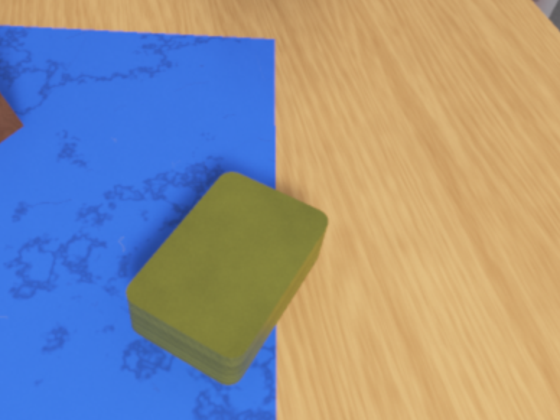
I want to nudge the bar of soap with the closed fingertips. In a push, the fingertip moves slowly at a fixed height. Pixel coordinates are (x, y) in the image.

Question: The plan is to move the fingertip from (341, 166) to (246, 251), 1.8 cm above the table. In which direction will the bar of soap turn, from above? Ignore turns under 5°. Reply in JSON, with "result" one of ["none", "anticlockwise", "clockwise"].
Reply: {"result": "none"}
